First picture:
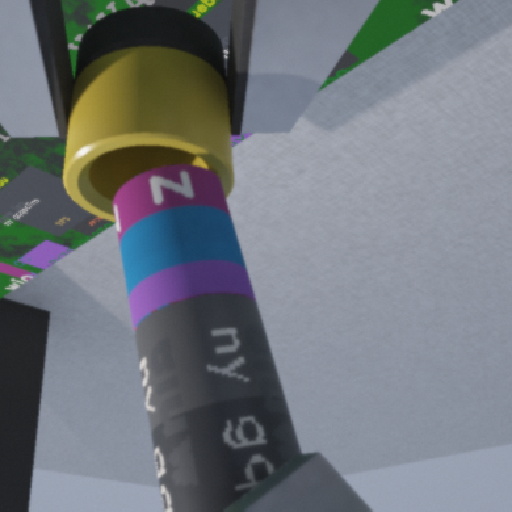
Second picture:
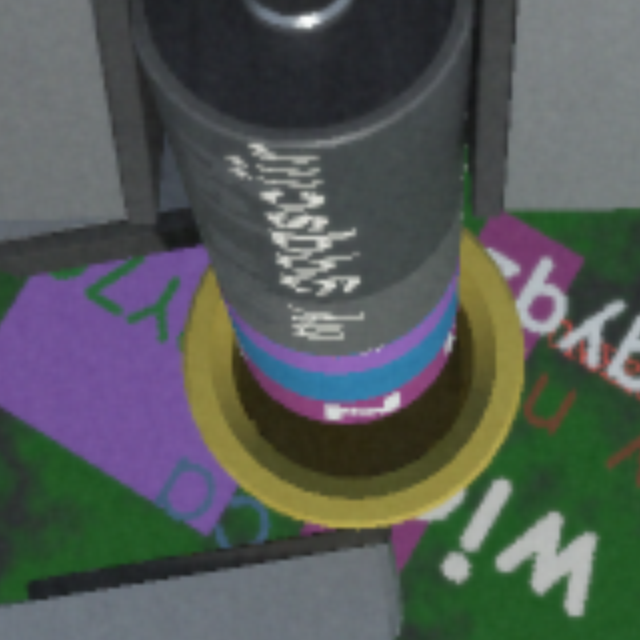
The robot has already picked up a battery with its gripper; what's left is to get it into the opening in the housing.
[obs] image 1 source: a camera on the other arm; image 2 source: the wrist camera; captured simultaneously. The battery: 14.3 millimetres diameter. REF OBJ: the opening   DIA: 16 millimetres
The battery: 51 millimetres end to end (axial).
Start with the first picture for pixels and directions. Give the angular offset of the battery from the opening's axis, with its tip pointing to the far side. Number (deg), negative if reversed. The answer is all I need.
1
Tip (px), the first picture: (167, 194)
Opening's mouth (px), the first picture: (148, 186)
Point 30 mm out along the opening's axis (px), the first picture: (145, 437)
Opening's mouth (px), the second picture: (352, 353)
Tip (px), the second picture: (345, 316)
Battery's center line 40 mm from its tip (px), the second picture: (312, 76)
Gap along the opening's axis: 1 mm
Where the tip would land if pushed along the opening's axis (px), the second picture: (345, 317)
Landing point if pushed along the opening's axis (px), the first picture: (167, 185)

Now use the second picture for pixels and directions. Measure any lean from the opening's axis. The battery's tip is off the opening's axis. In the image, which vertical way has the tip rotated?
Down

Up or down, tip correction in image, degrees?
Up 11°
